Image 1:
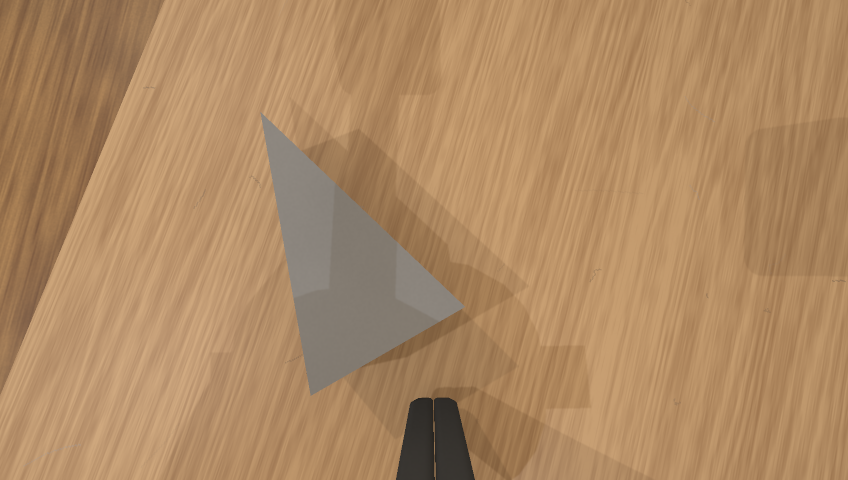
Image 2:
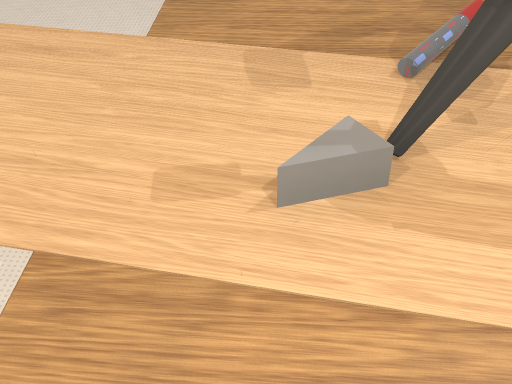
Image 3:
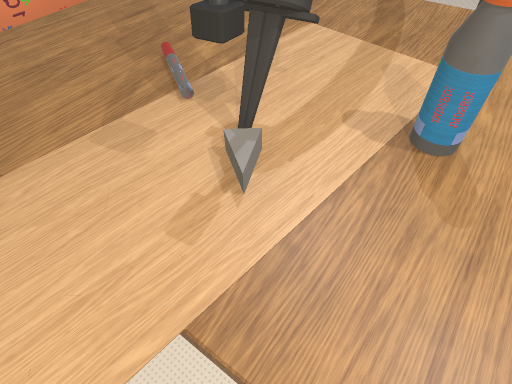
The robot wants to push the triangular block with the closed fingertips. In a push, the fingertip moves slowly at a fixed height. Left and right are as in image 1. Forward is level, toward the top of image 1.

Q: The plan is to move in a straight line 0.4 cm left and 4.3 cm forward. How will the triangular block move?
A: It slides, and turns counterclockwise by about 35° (seen from above).
